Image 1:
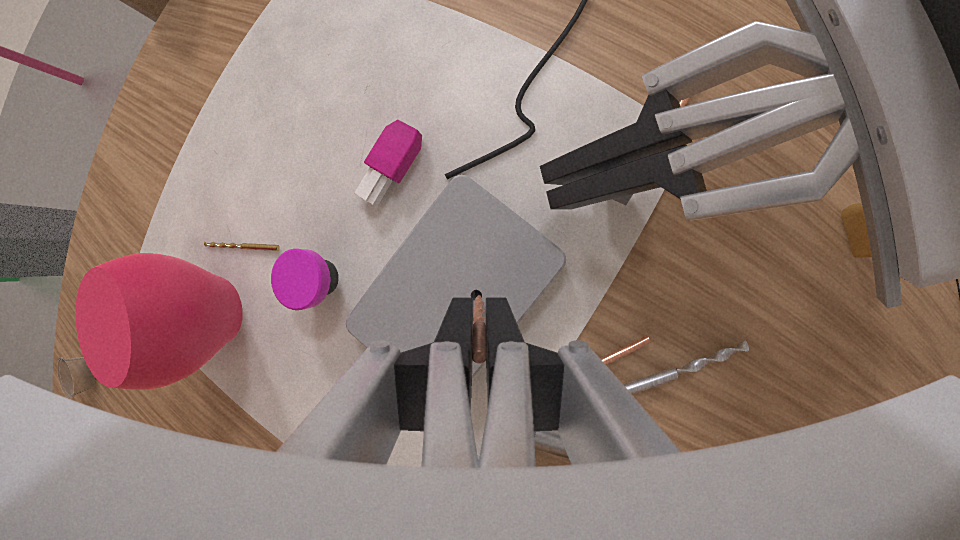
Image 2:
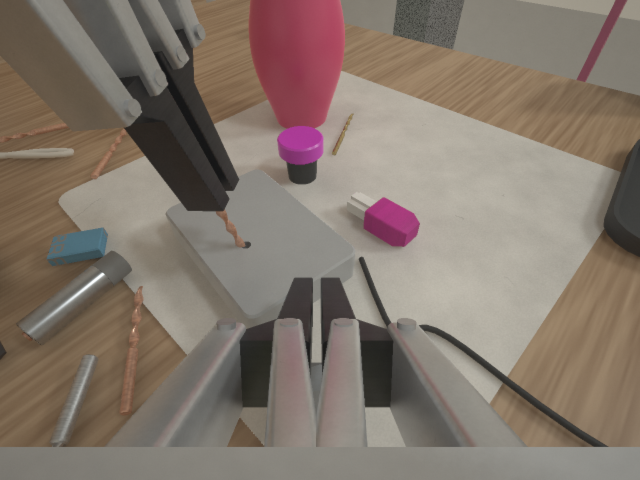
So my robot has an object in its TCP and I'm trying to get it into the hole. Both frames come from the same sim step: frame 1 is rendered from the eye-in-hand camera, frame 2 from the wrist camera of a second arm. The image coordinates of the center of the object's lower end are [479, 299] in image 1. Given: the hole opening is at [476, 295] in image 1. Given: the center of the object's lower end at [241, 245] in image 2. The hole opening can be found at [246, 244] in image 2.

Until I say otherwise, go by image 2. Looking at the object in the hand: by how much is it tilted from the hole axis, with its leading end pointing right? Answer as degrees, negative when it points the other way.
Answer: 12
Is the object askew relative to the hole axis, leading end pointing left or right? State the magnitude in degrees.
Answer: right, 12 deg
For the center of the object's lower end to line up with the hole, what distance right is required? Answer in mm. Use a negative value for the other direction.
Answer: 2
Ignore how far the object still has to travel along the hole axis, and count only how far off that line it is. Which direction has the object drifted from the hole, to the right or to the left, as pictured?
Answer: It has drifted to the left.
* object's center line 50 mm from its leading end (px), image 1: [479, 342]
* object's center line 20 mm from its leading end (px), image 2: [224, 218]
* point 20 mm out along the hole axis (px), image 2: [238, 214]
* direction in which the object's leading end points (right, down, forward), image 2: [0.22, 0.61, 0.76]
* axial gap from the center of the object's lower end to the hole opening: 1 mm
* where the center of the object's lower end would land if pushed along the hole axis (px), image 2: [241, 246]
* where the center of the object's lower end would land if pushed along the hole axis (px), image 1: [479, 299]
